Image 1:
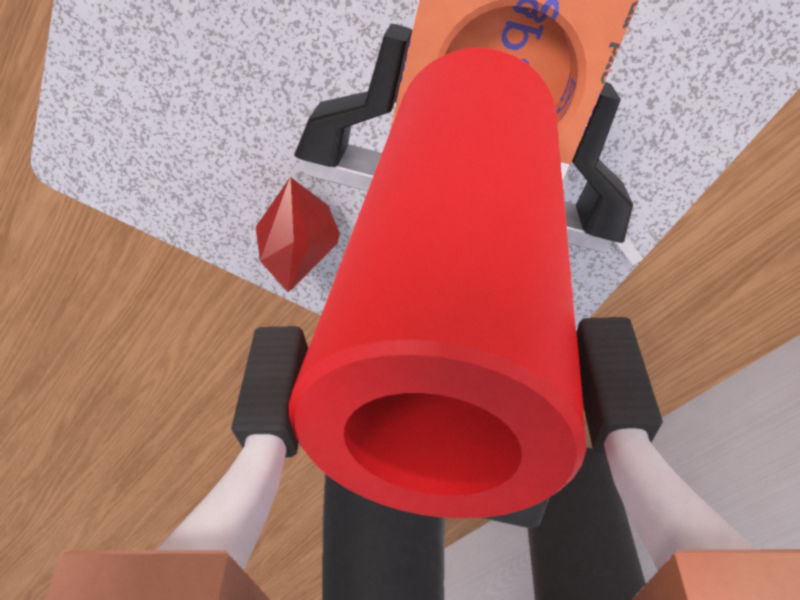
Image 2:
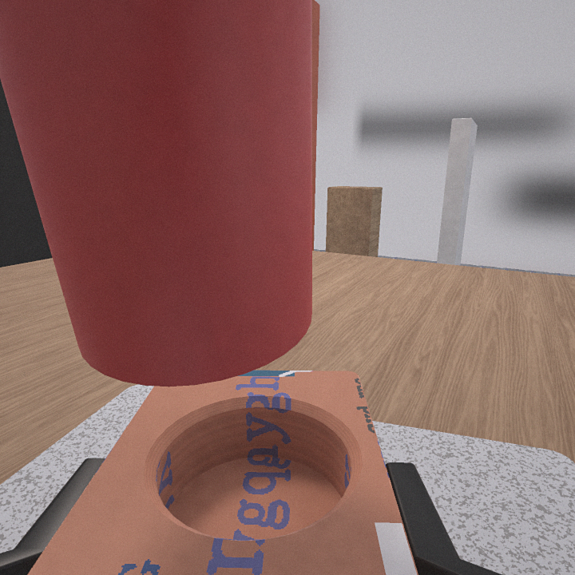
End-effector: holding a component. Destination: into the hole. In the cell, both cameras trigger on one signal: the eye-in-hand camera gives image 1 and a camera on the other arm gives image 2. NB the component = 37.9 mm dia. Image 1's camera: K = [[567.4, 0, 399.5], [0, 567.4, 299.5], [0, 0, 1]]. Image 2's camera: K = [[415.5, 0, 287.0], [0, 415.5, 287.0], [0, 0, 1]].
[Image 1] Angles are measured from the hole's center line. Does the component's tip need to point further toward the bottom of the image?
Yes

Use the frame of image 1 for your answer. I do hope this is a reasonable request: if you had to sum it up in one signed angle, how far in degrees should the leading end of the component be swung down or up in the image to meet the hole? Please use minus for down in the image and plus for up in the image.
-9.6°

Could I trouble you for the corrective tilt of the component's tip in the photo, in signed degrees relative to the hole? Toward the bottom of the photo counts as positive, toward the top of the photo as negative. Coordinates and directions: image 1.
+9.6°

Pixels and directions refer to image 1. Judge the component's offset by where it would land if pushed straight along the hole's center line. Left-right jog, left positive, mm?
-9 mm

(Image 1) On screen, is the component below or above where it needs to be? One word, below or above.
below

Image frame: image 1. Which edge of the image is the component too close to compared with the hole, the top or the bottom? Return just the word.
bottom

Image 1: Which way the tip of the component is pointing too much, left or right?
It points too much to the right.
